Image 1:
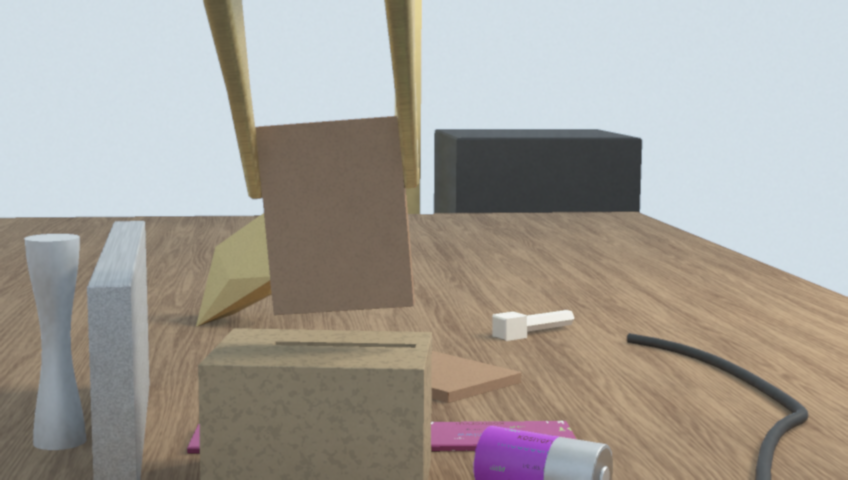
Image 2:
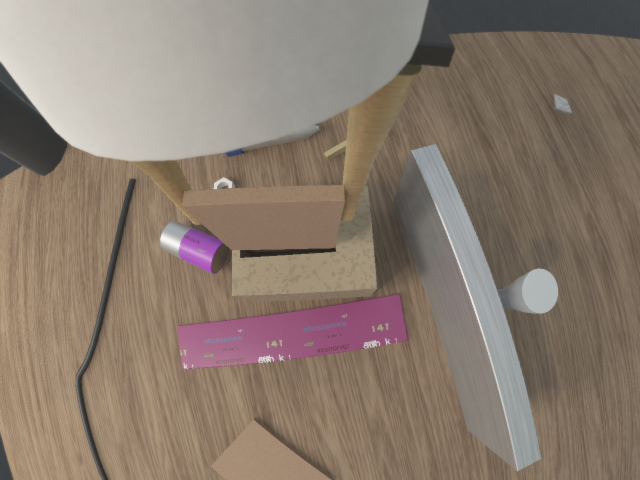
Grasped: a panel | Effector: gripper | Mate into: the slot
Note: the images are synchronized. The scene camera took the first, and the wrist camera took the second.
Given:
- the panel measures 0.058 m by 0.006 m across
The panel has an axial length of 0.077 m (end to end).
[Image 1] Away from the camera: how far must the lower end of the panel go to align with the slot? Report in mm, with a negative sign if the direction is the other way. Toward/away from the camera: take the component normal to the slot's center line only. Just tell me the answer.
-0.1
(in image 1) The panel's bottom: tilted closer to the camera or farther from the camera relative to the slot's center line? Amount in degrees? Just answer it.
Closer, 1°
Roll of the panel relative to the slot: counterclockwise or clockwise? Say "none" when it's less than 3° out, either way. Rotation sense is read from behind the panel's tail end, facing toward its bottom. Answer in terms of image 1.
none
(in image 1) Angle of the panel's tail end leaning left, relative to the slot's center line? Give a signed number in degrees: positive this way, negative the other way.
+5
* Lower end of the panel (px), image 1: [344, 309]
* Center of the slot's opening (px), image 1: [344, 344]
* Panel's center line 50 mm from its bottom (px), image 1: [333, 188]
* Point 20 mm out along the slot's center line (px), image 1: [344, 296]
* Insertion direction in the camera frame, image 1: [-0.01, 0.99, 0.14]
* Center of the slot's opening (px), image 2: [286, 249]
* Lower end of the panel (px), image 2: [282, 244]
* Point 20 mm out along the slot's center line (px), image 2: [280, 241]
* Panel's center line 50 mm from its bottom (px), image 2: [270, 217]
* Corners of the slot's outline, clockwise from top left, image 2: [239, 247], [335, 240], [335, 251], [239, 258]
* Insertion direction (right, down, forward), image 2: [0.09, 0.24, 0.97]
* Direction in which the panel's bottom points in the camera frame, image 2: [0.00, 0.23, 0.97]
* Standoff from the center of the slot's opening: 14.6 mm
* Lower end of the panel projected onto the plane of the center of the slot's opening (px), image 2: [286, 249]
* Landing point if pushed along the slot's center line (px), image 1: [344, 344]
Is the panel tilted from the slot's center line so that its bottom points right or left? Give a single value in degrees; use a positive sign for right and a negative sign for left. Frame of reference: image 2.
-5
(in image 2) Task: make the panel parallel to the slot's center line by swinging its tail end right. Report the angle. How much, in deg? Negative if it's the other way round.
-5
